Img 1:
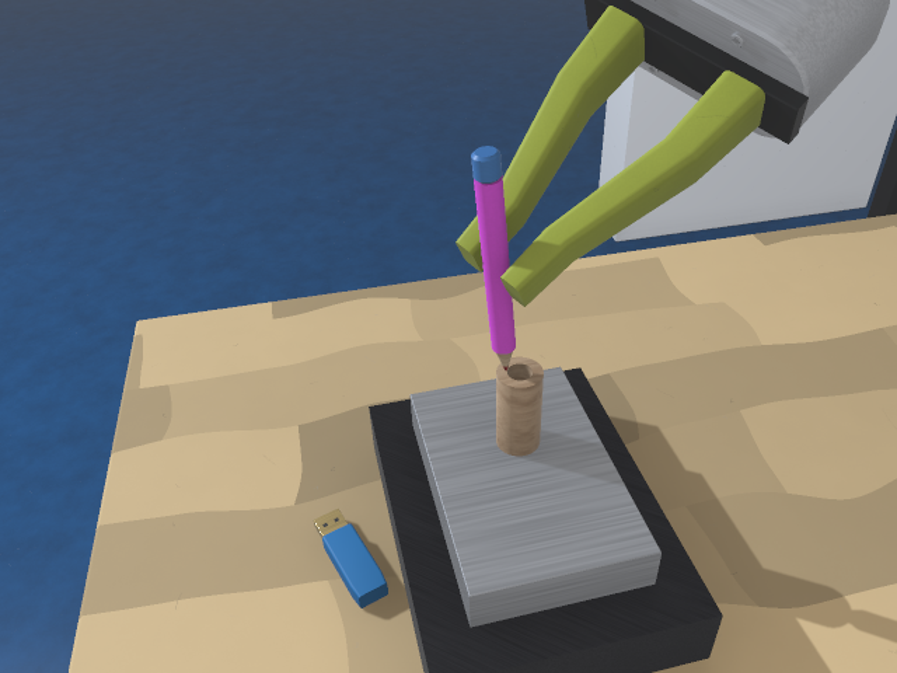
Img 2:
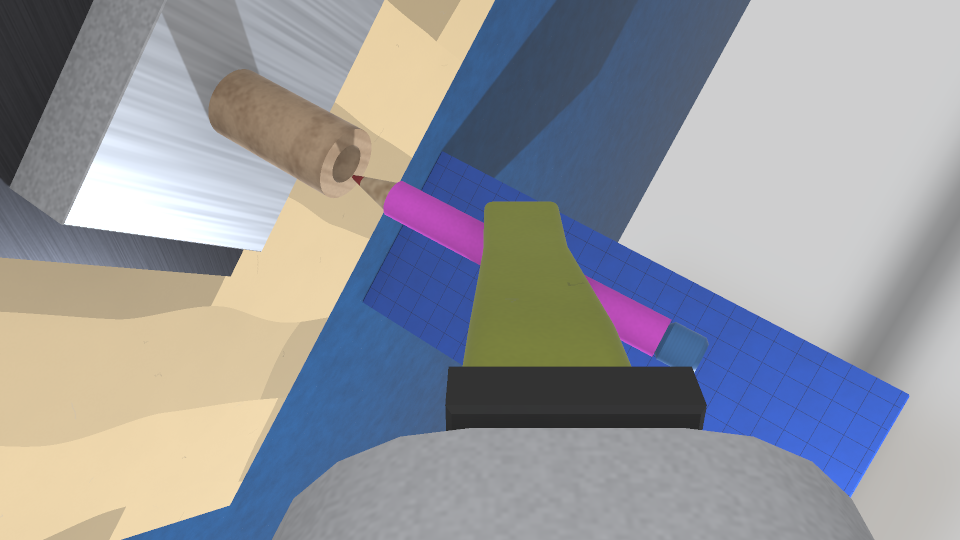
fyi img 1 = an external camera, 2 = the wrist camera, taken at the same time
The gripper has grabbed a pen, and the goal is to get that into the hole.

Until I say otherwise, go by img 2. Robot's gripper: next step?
Swing the pen's tail end 5° toward the camera, pivoting on its leading end. Shift the pen 1.9 mm up in the image and 4.9 mm toward the camera. Then slide it straight in.
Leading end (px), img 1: (506, 370)
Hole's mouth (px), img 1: (519, 372)
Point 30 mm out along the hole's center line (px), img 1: (521, 307)
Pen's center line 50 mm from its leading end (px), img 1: (495, 261)
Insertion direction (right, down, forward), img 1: [0.04, 0.79, 0.62]
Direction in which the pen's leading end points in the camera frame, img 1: [0.12, 0.76, 0.64]
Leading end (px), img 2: (353, 176)
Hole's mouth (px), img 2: (346, 164)
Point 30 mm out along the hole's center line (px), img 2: (448, 221)
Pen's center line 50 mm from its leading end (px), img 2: (533, 270)
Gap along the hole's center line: 0.2 mm
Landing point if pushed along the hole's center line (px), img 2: (352, 176)
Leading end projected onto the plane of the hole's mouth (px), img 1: (506, 370)
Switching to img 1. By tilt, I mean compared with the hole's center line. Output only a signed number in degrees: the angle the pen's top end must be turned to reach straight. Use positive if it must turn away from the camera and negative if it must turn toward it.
3
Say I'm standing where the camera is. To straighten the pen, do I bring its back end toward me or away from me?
Away
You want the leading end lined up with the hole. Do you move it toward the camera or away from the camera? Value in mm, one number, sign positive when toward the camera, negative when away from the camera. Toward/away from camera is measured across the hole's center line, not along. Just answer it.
0.7
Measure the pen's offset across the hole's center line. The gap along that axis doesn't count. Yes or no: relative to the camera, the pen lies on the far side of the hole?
Yes
